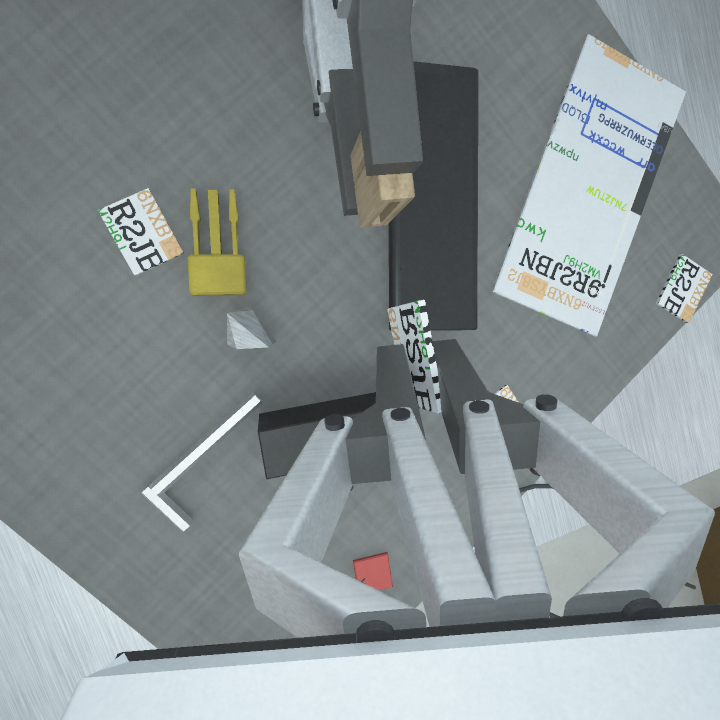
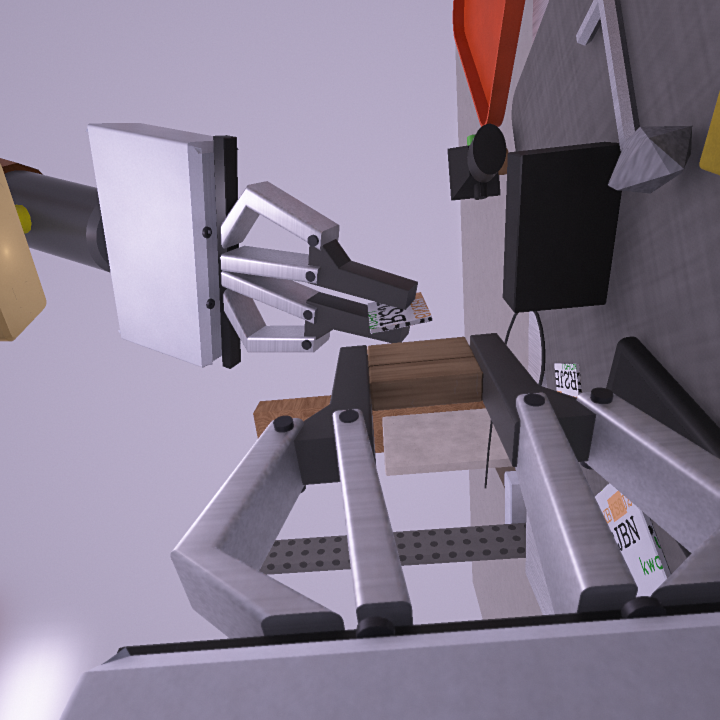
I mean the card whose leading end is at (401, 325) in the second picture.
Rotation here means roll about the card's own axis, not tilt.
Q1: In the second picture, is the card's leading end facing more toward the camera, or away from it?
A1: toward

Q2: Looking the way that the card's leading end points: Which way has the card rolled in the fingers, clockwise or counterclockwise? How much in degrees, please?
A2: clockwise, 19 deg

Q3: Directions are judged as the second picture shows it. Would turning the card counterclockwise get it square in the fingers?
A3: no

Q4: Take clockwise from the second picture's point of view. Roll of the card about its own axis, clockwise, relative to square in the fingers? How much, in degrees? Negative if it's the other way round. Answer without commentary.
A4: -19
